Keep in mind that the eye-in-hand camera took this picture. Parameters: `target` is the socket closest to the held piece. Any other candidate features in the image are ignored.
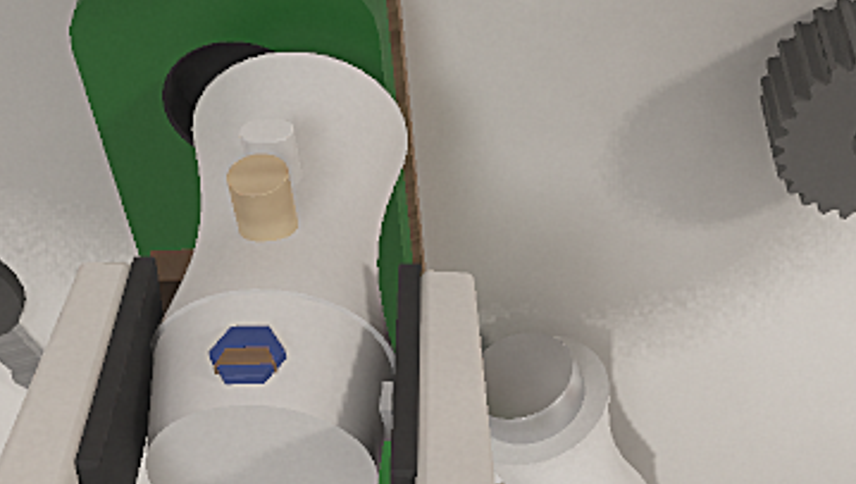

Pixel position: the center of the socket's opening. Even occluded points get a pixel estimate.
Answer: x=240, y=105
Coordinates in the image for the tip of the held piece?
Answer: x=304, y=105
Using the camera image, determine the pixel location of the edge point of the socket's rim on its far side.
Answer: x=234, y=159
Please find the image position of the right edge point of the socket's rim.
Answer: x=313, y=116
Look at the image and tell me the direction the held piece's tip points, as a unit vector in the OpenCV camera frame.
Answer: [0.03, -0.77, 0.64]
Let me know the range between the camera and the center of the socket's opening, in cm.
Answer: 17.9 cm
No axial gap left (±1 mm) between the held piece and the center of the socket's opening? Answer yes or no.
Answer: Yes
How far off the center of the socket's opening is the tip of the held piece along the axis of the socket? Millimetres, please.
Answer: 0 mm
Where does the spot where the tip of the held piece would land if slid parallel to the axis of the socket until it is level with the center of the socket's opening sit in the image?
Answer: x=304, y=105
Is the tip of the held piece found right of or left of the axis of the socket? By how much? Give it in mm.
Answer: Right, 8 mm
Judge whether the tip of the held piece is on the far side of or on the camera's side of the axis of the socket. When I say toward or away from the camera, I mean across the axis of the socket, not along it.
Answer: Camera's side
